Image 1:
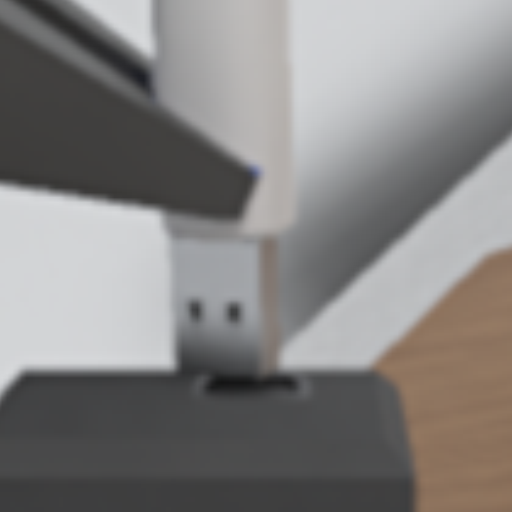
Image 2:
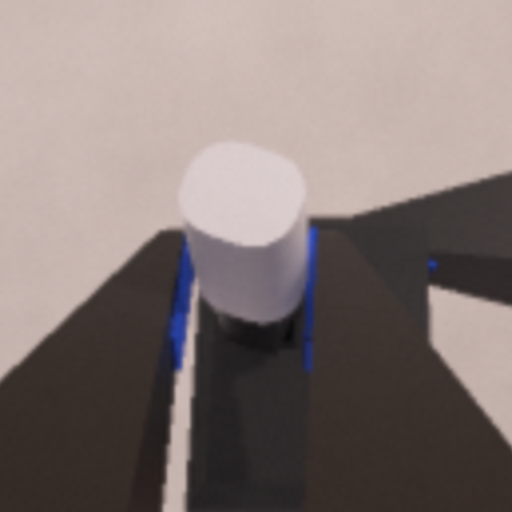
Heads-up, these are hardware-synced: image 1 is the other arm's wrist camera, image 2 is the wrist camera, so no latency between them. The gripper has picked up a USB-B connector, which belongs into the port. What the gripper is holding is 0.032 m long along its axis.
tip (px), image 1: (234, 366)
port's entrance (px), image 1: (251, 383)
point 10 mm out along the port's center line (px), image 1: (250, 269)
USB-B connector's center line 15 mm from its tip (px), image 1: (227, 193)
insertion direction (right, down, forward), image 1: [0.00, 0.95, 0.30]
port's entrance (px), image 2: (261, 309)
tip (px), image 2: (259, 316)
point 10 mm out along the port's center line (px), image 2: (255, 274)
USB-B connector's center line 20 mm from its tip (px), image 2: (249, 245)
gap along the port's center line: 1.5 mm
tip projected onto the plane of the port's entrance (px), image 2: (259, 321)
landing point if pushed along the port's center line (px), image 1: (234, 382)
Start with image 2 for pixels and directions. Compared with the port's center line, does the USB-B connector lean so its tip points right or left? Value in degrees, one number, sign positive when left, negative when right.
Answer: 0
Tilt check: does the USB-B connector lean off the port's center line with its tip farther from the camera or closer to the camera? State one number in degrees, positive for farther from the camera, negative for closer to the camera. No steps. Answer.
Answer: 1
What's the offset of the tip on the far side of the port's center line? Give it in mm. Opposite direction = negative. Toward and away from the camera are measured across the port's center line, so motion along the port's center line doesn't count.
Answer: -1.5
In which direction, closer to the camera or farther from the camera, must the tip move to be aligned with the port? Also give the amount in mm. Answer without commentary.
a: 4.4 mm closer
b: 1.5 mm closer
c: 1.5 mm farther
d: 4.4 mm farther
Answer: c
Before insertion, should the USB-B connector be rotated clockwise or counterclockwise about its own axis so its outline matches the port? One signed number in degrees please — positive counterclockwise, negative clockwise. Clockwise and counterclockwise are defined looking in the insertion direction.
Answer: 20
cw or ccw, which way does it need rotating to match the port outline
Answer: ccw
